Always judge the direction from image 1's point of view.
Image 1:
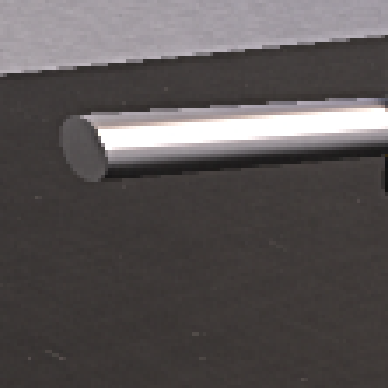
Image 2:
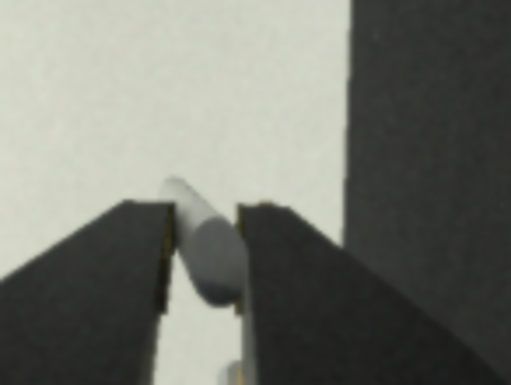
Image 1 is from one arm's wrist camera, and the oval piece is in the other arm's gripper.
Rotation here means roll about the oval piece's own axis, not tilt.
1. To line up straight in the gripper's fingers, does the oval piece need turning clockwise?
no
